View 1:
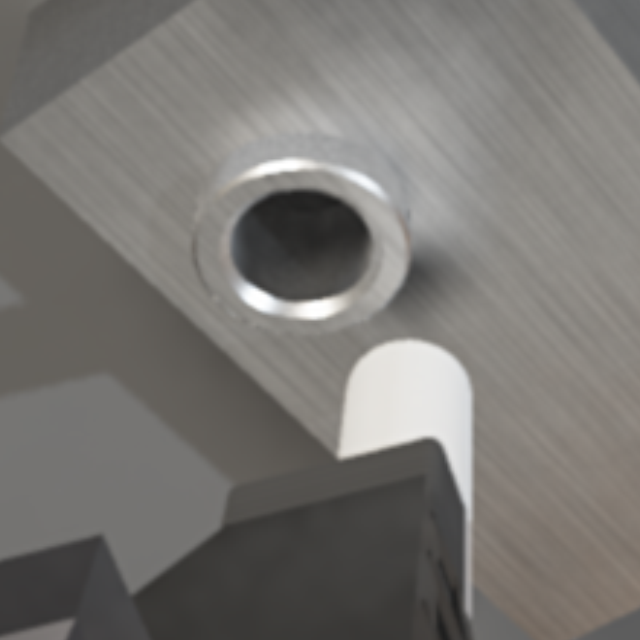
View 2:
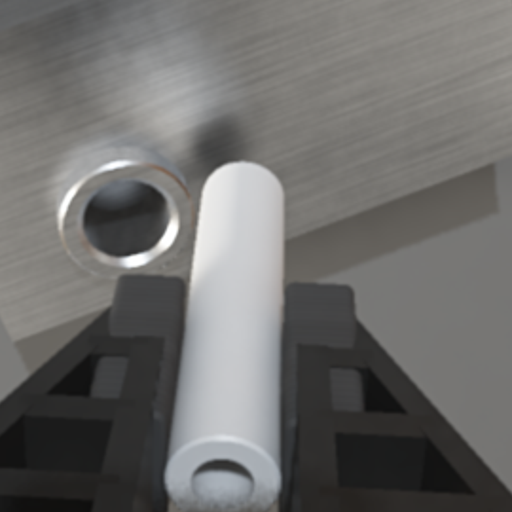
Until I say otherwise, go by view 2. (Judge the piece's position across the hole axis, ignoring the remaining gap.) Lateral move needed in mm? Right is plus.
-16.6 mm
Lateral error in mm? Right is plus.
16.6 mm
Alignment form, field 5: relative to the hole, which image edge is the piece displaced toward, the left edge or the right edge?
Right edge
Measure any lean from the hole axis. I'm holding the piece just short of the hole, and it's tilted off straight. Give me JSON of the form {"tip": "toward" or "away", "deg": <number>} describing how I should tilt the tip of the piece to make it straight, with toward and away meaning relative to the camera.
{"tip": "toward", "deg": 5}
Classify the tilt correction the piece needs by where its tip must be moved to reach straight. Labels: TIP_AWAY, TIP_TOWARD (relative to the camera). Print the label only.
TIP_TOWARD
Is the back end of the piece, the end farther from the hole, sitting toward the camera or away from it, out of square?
Toward the camera
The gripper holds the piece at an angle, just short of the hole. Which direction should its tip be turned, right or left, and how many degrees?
Left, 13 degrees
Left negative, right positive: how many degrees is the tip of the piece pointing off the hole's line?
13°
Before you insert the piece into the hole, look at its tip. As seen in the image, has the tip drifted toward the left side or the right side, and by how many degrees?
The right side, 13 degrees
